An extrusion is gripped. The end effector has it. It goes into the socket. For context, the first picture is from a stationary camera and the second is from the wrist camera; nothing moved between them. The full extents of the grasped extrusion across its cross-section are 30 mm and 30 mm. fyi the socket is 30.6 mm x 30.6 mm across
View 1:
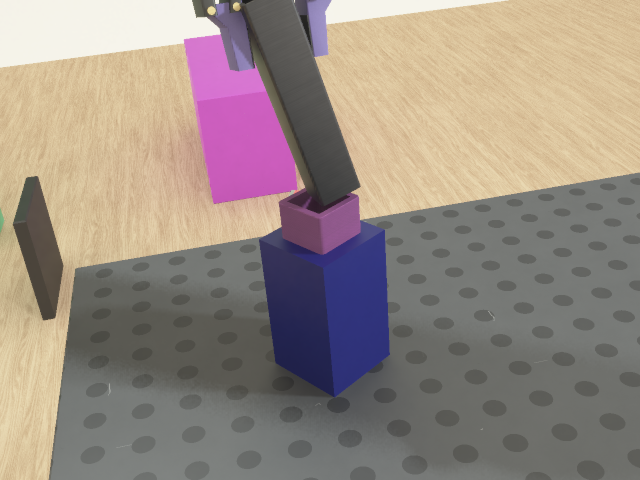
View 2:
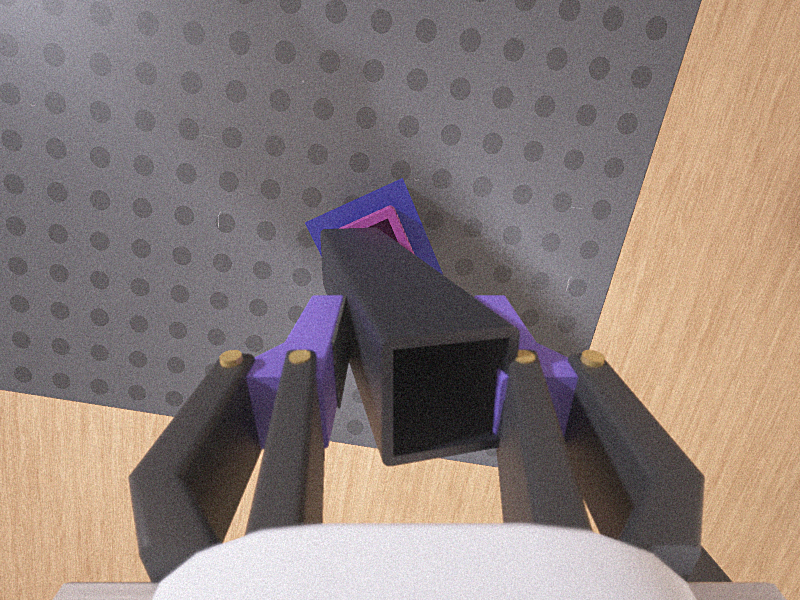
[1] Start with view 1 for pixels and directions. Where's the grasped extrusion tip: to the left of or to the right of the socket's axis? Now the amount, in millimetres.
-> right, 11 mm

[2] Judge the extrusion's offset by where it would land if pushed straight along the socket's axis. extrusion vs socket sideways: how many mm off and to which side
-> 11 mm, right

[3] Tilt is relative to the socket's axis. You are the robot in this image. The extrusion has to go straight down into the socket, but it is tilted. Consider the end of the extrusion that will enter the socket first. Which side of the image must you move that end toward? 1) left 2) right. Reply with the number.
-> 1

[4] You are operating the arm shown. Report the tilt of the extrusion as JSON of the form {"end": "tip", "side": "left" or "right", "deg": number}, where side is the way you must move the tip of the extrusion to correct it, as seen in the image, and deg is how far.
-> {"end": "tip", "side": "left", "deg": 15}

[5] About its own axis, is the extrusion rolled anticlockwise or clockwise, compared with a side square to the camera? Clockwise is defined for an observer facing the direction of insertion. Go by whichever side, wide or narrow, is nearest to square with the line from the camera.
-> anticlockwise

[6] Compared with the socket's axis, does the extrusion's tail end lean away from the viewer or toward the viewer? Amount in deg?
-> toward, 2°

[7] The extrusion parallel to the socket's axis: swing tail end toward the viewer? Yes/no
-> no

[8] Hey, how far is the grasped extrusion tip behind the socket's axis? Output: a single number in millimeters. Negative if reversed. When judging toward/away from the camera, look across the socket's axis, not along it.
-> 3

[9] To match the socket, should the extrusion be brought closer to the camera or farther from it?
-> Closer

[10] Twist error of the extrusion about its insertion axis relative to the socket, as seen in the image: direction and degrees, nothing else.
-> clockwise 24°
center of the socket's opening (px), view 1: (318, 198)
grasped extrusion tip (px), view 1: (333, 189)
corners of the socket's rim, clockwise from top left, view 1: (286, 201), (318, 184), (350, 196), (319, 214)
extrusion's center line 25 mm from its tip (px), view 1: (321, 157)
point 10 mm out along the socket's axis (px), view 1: (317, 185)
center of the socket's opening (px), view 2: (373, 257)
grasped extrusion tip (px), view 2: (351, 257)
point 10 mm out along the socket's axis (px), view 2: (372, 260)
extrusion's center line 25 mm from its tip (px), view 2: (359, 269)
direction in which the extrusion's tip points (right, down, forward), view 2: [-0.26, -0.31, 0.92]
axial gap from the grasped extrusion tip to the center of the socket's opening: 5 mm
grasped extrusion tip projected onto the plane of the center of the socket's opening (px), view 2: (352, 256)
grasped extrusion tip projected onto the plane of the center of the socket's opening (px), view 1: (334, 195)

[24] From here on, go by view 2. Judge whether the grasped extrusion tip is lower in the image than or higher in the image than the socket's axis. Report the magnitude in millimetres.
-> higher, 1 mm

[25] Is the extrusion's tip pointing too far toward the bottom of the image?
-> No

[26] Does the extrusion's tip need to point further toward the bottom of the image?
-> Yes

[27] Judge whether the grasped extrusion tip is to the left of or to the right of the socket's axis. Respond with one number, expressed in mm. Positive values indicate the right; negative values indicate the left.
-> -11

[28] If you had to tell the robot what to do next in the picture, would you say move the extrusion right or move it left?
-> I'd say move it right.

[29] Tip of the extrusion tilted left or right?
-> Left

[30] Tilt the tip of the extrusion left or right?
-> Right
